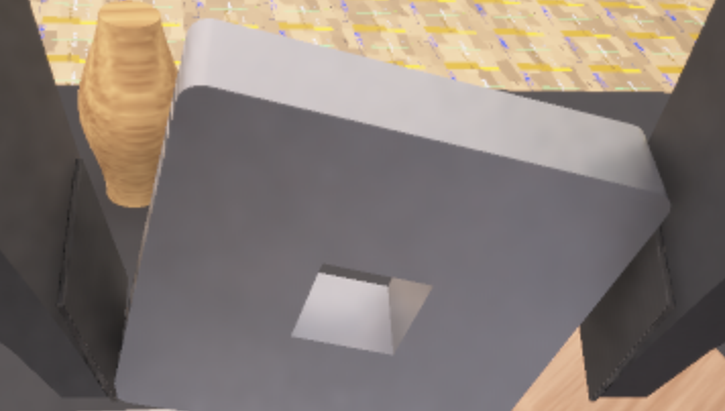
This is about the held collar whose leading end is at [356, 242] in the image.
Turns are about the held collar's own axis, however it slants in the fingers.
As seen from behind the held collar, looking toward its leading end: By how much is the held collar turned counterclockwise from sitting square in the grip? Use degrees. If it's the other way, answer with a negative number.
-16.2

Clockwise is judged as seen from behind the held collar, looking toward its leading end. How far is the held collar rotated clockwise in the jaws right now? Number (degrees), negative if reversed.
16.2
